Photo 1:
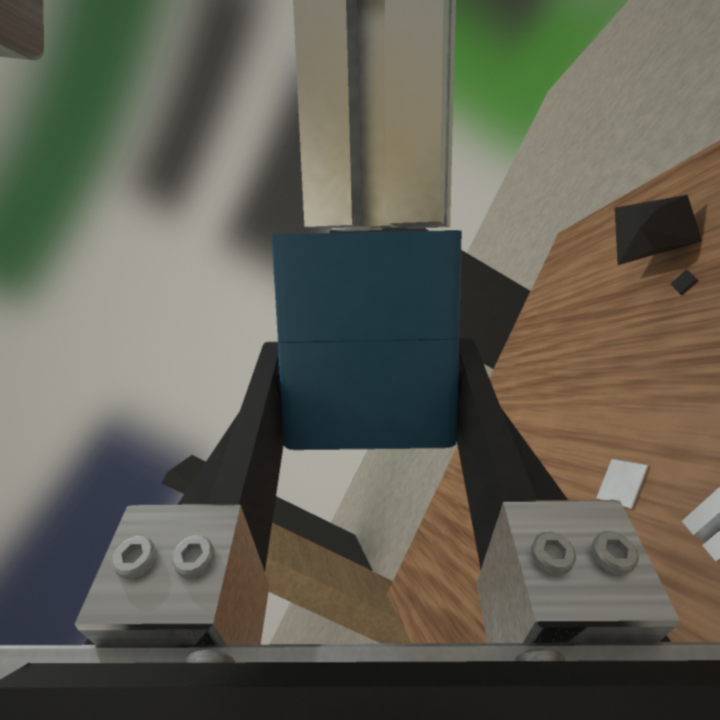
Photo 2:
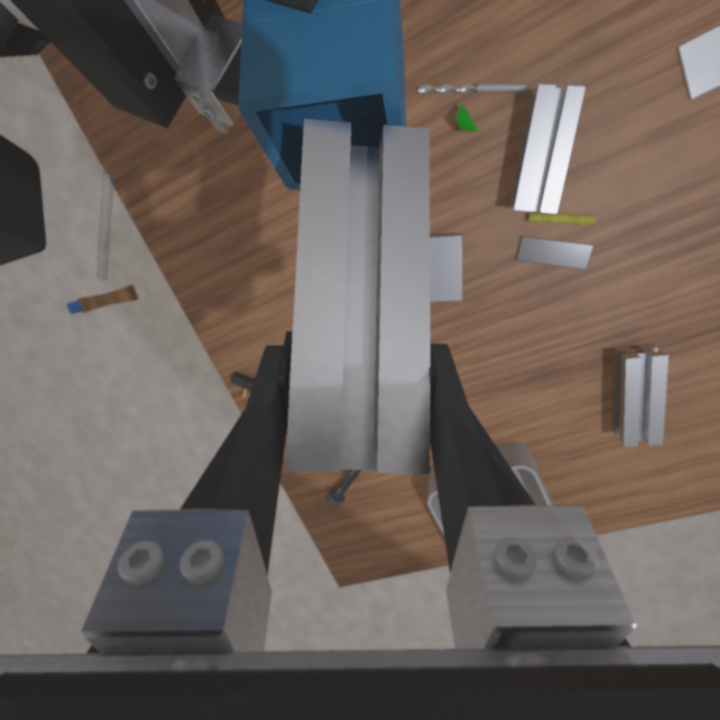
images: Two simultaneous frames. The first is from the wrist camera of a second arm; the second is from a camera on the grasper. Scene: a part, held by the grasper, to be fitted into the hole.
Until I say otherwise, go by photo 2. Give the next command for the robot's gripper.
Swing the part's tail end 2 degrees right, pivoting on its tip. Twist it 15 degrees counterclockwise, as seen from its tail end. Shift the part 8.0 mm left and 2.9 mm towards the camera. Then slide it straight in.
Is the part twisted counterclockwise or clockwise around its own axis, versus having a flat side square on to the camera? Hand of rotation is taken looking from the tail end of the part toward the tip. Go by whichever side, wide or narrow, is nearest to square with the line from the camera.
clockwise
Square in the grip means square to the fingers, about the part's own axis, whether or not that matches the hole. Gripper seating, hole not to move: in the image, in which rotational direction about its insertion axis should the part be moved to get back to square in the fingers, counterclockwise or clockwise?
Counterclockwise
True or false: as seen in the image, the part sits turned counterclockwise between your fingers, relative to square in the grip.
False
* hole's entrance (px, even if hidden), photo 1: (366, 238)
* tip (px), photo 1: (384, 227)
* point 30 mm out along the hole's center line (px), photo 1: (363, 96)
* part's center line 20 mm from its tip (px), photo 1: (383, 138)
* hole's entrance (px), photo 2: (332, 144)
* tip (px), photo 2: (362, 162)
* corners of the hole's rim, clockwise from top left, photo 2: (255, 111), (382, 93), (395, 172), (295, 183)
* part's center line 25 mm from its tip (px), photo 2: (359, 248)
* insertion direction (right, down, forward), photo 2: [-0.01, -0.98, 0.18]
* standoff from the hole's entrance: 3.0 mm
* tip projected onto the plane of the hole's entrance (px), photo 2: (362, 152)
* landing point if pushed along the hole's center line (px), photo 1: (384, 239)
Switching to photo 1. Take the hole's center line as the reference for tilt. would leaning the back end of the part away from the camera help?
yes
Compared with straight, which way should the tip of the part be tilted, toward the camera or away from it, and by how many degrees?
Toward the camera, 2°
